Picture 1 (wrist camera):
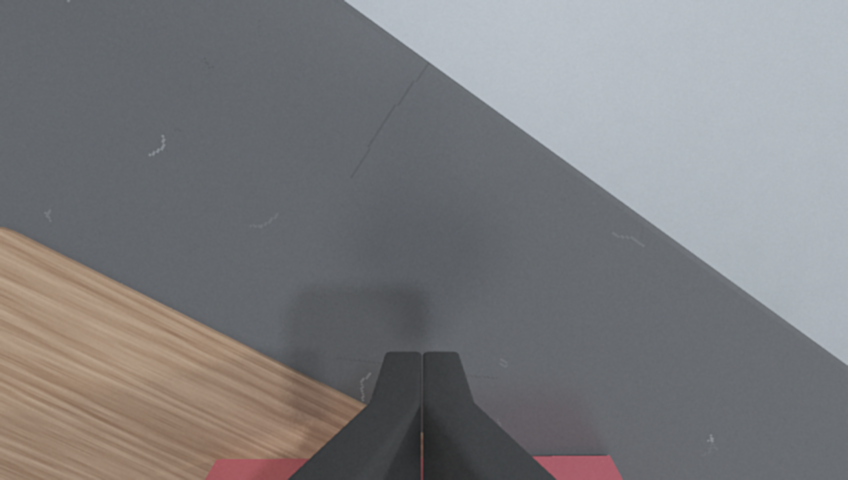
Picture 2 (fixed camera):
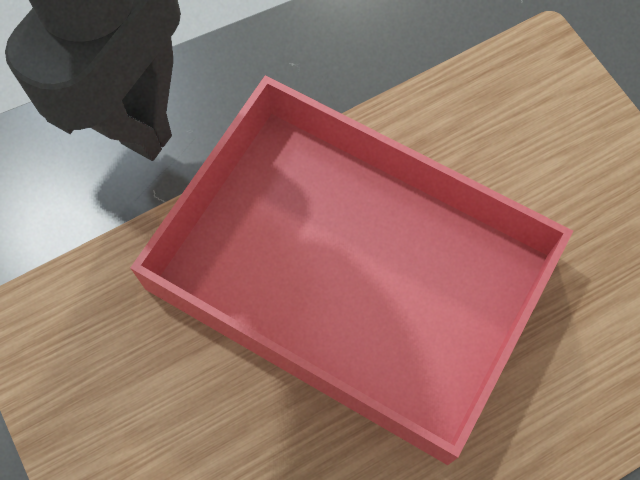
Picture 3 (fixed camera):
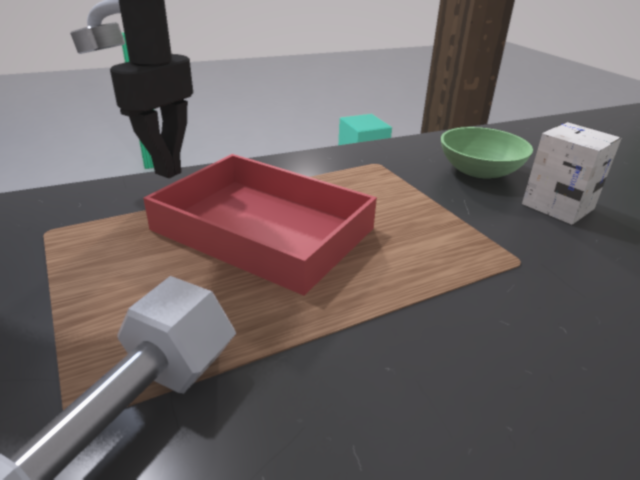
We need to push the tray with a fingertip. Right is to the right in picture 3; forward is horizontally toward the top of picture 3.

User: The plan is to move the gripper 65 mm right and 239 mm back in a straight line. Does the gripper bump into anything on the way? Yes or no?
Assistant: Yes
